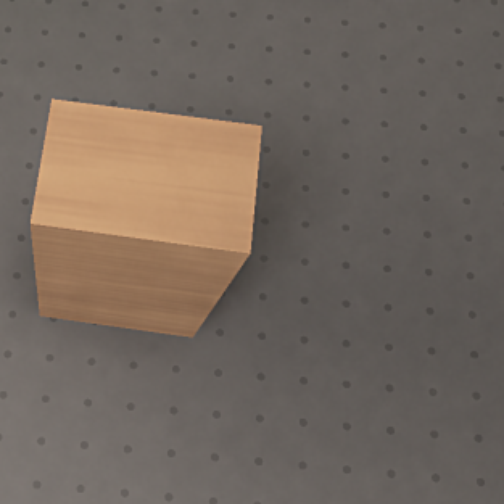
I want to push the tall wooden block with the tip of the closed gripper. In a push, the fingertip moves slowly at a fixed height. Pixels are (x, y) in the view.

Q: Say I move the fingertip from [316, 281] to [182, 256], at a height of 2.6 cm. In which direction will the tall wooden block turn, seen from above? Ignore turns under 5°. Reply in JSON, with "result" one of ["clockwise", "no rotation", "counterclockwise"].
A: {"result": "no rotation"}

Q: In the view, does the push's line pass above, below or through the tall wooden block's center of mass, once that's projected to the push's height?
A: Through it
